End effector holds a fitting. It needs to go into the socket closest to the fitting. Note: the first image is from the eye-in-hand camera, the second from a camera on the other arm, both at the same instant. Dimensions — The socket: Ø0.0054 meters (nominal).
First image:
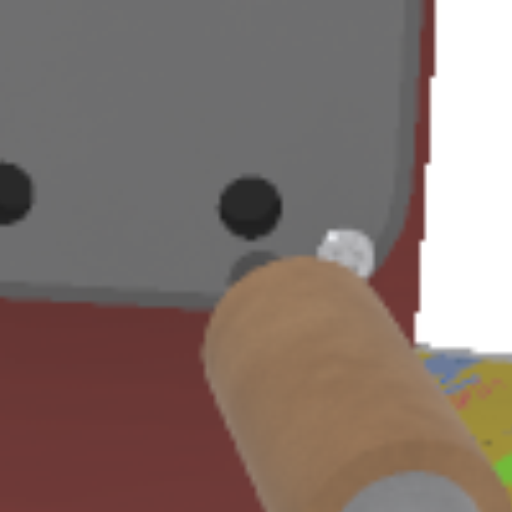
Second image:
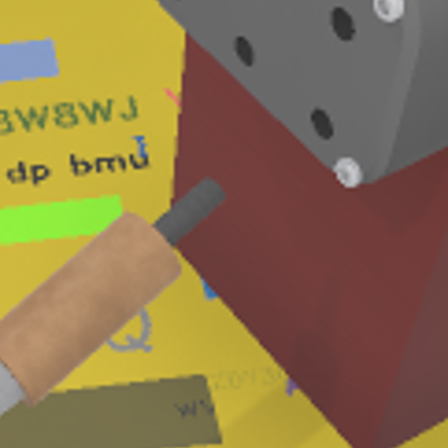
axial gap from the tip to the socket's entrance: 21.0 mm

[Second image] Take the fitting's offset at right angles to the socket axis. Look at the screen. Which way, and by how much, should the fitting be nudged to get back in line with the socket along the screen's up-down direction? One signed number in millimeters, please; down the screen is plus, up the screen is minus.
-2.1 mm

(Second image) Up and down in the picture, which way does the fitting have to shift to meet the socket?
Up
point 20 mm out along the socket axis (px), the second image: [220, 171]
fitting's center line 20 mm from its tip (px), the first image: [314, 378]
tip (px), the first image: [258, 278]

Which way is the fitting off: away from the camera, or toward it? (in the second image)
away
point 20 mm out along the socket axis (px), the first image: [256, 235]
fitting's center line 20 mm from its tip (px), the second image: [125, 267]

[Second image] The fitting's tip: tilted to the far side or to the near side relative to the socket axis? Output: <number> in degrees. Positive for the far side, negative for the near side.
-4

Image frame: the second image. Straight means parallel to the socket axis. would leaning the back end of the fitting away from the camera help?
no
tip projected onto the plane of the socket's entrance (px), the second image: [320, 138]
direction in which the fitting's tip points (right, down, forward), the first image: [0.01, -0.31, 0.95]

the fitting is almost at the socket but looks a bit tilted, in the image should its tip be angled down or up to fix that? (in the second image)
its tip should be angled down.
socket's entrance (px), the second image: [322, 124]
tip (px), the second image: [215, 188]
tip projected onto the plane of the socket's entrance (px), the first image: [251, 245]
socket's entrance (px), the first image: [250, 207]
